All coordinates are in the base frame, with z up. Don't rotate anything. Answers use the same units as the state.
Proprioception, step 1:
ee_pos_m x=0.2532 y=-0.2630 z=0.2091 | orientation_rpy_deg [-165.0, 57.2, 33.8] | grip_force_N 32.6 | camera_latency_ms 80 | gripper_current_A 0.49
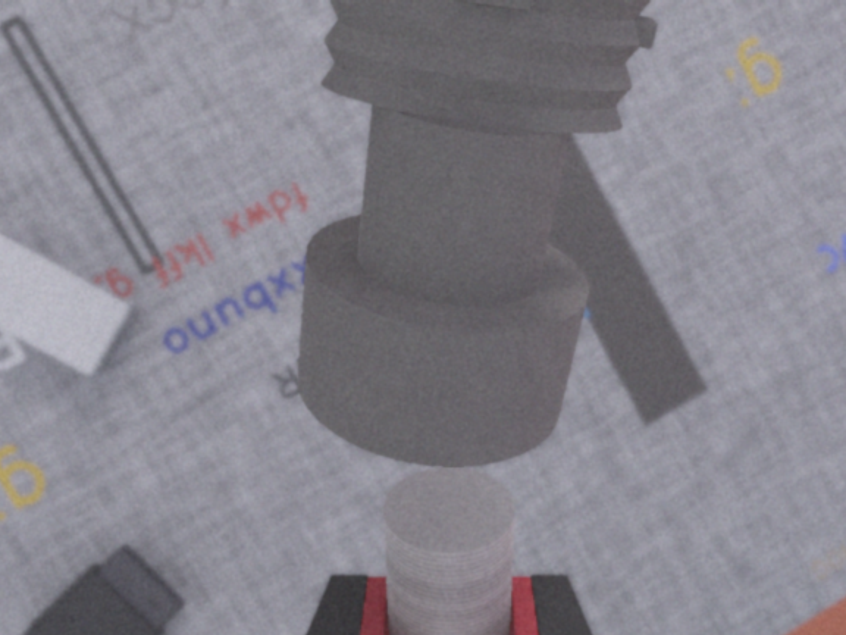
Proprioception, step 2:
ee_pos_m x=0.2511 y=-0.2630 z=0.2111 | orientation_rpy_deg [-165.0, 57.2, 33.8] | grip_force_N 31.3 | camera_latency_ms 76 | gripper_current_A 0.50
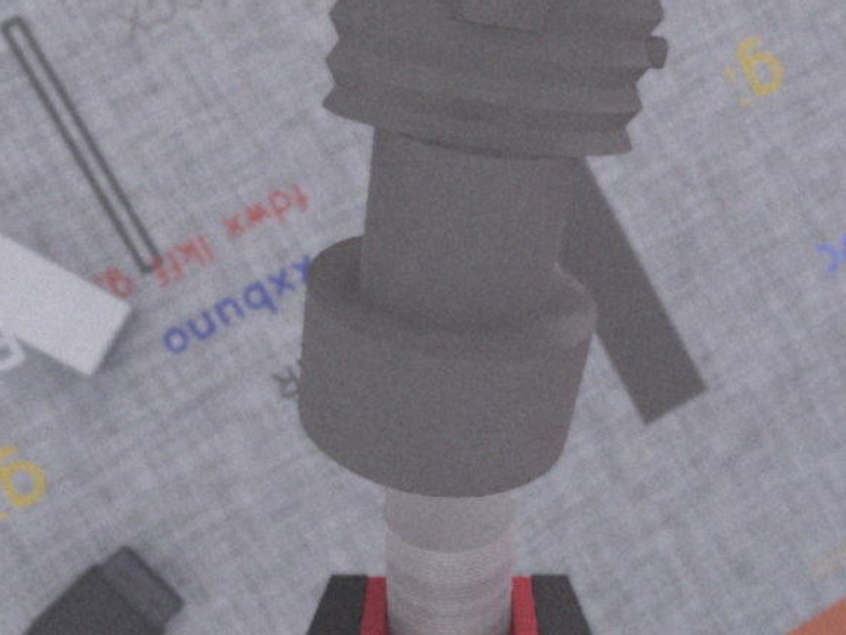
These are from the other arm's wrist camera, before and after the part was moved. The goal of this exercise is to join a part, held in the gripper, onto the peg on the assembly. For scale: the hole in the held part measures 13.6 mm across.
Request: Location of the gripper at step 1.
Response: x=0.2532 y=-0.2630 z=0.2091
